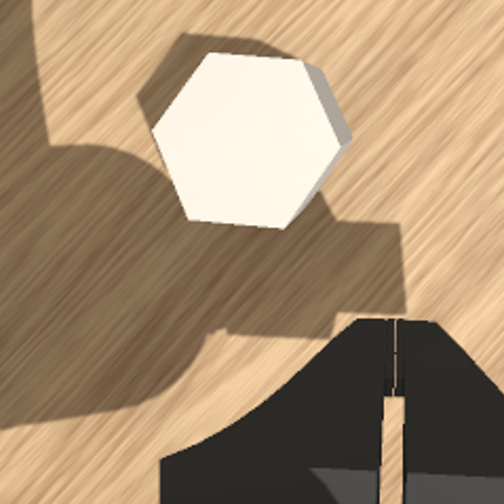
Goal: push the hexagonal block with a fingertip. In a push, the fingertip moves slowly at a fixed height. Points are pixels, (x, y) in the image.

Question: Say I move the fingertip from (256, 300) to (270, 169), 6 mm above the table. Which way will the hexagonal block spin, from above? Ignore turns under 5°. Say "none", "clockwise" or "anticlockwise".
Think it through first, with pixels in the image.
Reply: In the image, it goes mostly up.
The center of mass is at (263, 135). Projected to the push's height, it's at (274, 132).
The push's line passes through the center of mass.
Pushing up, through the center of mass, slides it with almost no turn.
Answer: none
